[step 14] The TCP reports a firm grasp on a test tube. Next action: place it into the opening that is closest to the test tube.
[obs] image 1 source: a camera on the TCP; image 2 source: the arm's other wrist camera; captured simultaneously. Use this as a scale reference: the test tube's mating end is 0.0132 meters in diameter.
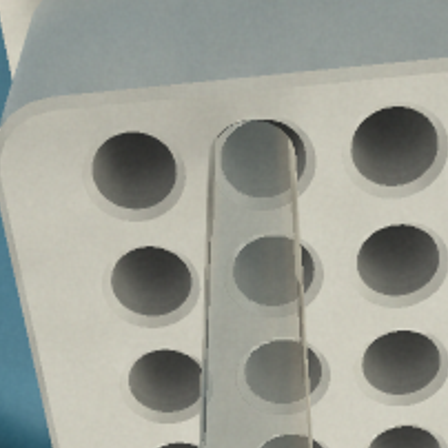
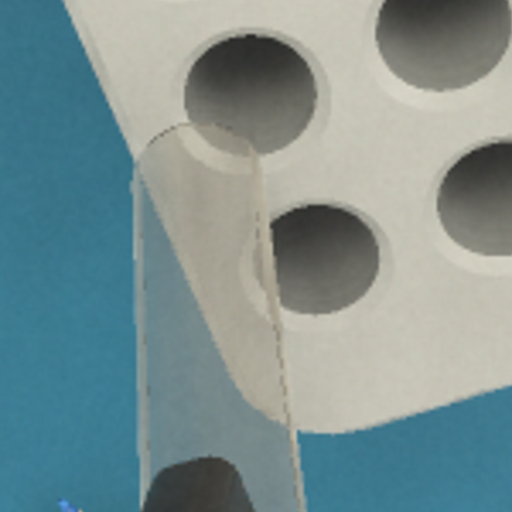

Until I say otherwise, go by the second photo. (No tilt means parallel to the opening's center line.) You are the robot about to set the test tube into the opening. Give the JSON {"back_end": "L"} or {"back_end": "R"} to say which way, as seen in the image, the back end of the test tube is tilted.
{"back_end": "R"}
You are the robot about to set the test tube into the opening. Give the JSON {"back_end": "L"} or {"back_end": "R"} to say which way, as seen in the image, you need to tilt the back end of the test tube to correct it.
{"back_end": "L"}
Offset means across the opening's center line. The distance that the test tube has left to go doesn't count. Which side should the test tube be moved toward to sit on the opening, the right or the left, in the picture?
right
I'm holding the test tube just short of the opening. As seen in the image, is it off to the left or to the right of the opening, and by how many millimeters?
To the left, 5.3 mm
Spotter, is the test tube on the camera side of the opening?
No
